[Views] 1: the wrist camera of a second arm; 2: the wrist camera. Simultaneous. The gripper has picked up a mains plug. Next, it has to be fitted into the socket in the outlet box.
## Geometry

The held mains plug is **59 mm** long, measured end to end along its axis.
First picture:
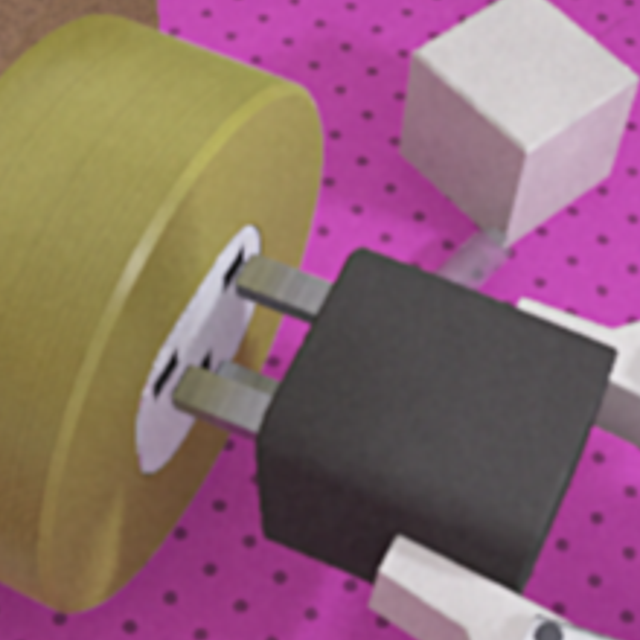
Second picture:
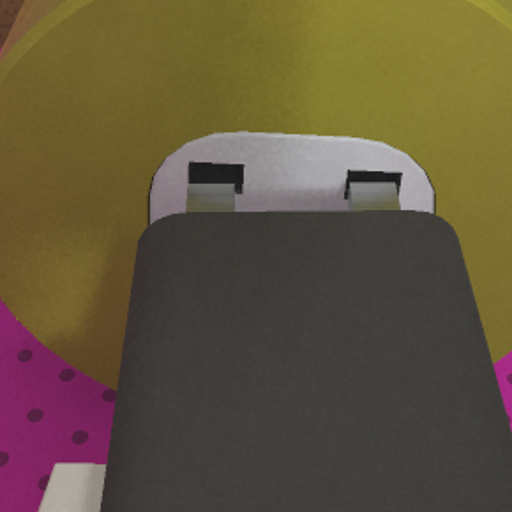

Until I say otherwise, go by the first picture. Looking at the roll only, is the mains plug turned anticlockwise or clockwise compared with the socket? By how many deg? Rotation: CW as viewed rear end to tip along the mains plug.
Anticlockwise, 3°
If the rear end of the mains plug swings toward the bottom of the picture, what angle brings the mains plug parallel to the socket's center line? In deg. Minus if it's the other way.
+2
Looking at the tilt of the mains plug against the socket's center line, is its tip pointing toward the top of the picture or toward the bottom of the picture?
Down
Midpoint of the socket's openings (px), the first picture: [201, 352]
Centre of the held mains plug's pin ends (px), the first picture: [214, 357]
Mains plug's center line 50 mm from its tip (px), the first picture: [504, 476]
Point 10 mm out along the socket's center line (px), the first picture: [257, 376]
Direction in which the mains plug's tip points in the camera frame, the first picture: [-0.90, -0.39, 0.17]
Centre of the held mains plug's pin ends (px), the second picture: [290, 243]
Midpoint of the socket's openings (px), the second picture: [289, 232]
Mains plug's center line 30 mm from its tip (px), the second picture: [300, 429]
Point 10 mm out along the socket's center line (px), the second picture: [290, 284]
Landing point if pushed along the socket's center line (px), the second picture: [289, 231]
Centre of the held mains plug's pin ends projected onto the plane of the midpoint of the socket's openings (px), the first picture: [201, 351]
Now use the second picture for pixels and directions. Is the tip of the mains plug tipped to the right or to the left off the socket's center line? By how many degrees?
Left, 2°
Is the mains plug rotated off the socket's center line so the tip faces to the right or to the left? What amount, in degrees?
Left, 2°
